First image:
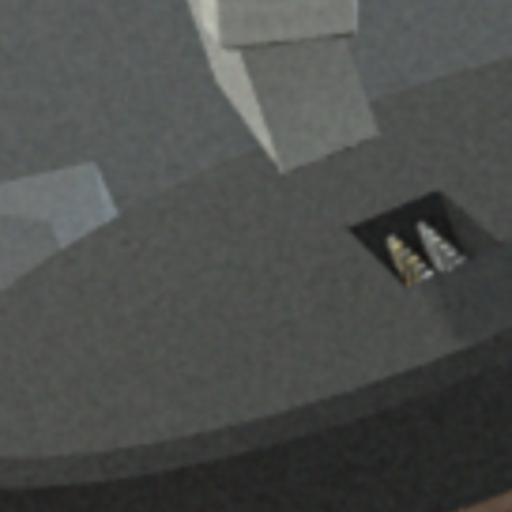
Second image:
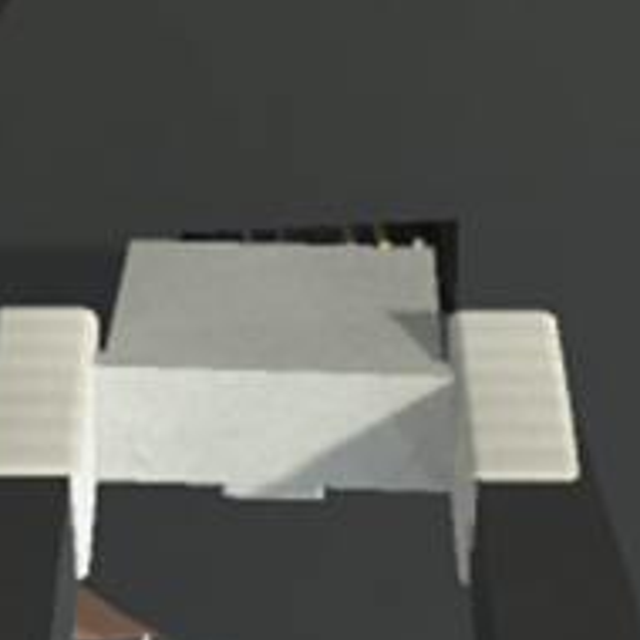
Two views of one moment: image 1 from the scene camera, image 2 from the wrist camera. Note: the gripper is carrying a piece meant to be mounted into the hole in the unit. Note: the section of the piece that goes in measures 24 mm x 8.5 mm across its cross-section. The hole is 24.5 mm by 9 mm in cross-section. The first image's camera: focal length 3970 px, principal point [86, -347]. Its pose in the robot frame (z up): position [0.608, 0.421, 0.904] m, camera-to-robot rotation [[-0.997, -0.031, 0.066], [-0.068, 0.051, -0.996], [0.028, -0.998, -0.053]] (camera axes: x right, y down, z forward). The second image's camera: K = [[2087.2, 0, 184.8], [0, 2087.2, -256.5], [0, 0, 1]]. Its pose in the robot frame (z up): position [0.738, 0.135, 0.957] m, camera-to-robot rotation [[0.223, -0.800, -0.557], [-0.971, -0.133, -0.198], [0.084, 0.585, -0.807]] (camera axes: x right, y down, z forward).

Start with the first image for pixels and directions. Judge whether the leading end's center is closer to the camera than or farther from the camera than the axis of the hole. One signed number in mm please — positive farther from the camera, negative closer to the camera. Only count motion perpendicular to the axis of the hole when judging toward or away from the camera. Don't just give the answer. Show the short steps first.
The first image: leading end at [296, 110], hole at [422, 236]
The second image: leading end at [281, 291], hole at [320, 273]
Let g be the gap along the axis, d the offset away from the first image's camera, and s the offset to the right in the first image
s ≈ -6.1 mm
In the first image it looks 13.6 mm out along the axis: 0.96 g + 0.27 d = 13.6
In the second image it looks -3.4 mm across the axis (right is positive): 0.92 d - 0.4 s = -3.4
Solving: g = 16.0 mm, d = -6.3 mm
=> -6.3

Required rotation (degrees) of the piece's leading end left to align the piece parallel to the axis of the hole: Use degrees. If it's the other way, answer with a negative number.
-2

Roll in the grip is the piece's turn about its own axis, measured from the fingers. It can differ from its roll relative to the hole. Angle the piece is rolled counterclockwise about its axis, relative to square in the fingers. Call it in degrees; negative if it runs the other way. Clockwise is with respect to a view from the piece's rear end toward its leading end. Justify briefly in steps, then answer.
Across its leading end, its midline runs from [250, 129] to [342, 91]
Square in the fingers, that would run from [250, 129] to [342, 91]
So it's rolled about 0°
=> 0

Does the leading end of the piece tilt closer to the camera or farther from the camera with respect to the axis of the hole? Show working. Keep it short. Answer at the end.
Leading end at [296, 110]
10 mm back along its center line: [259, 5]
If it were straight, that would be at [253, 1]
The difference has a component of 3.9 px closer to the camera
At about 2.39 px/mm, that's 3.9 / 2.39 = 1.6 mm
Its rear end leans asin(1.6 / 10) = 9° that way, so its leading end points farther from the camera
=> Farther

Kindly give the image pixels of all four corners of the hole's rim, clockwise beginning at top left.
[345, 228], [438, 189], [503, 245], [404, 287]

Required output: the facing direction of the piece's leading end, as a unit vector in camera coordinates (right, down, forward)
[0.33, 0.91, 0.26]

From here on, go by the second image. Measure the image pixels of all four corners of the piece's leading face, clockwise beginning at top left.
[131, 238], [433, 246], [431, 343], [133, 335]

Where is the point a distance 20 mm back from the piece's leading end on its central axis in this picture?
[271, 428]

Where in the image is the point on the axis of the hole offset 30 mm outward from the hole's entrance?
[380, 461]

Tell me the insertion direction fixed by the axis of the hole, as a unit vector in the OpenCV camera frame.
[-0.09, -0.22, 0.97]

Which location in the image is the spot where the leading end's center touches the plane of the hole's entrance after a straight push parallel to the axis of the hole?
[257, 205]

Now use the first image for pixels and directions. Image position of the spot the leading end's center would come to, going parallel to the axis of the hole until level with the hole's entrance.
[363, 281]
